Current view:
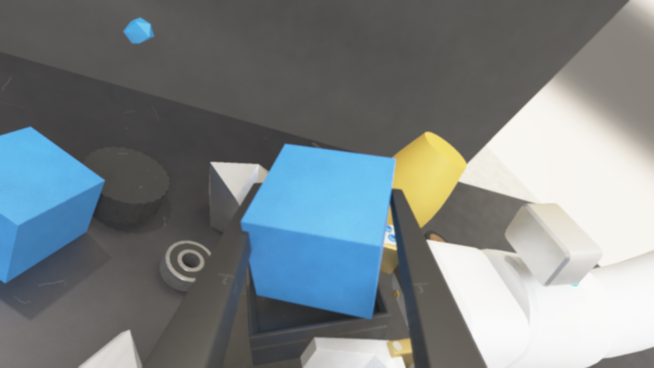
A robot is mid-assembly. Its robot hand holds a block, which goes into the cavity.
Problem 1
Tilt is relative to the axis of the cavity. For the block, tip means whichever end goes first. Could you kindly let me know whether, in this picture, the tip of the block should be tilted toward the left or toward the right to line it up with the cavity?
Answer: The tip should be tilted toward the left.
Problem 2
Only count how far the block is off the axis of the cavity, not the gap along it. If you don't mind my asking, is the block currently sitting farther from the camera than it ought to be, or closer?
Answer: farther
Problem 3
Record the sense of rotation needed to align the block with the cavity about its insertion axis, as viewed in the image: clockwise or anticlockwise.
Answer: anticlockwise
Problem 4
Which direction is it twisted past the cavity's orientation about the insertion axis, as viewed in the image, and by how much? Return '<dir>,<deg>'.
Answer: clockwise,25.2
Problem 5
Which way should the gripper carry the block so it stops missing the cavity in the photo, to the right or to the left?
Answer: It should carry it to the left.
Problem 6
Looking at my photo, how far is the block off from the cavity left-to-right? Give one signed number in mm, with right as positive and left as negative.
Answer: +7 mm
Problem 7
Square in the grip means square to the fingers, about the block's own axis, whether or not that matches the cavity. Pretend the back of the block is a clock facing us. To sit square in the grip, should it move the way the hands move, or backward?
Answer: It should move backward, 11.7°.
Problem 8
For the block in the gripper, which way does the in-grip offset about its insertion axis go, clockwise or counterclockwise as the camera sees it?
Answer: clockwise
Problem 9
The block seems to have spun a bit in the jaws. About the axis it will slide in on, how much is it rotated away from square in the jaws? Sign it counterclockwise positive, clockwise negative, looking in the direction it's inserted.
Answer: -11.7°
